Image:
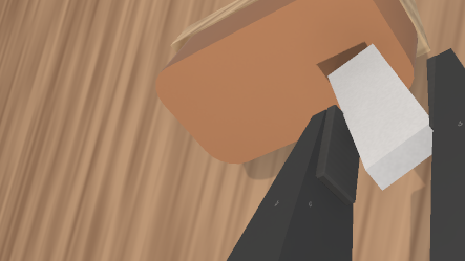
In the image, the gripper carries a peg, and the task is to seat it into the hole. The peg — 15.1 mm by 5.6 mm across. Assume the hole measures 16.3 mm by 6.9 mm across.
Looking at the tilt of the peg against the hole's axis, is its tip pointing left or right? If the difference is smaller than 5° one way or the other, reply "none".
Left

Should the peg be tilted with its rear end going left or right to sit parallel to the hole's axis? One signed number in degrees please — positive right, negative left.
-14

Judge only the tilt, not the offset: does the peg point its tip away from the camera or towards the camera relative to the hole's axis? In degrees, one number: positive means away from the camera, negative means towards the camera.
18

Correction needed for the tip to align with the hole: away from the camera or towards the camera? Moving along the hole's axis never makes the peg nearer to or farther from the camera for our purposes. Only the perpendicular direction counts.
Away

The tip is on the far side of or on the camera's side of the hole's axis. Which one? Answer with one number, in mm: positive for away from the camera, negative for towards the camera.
-3.6
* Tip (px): (356,67)
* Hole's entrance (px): (346,63)
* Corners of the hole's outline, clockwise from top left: (316,64), (364,42), (376,61), (329,82)
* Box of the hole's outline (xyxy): [316, 42, 376, 82]
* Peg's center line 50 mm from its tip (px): (401,145)
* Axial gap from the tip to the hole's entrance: 6.6 mm
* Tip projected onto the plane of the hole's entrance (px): (359,55)
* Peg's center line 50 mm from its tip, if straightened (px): (319,196)
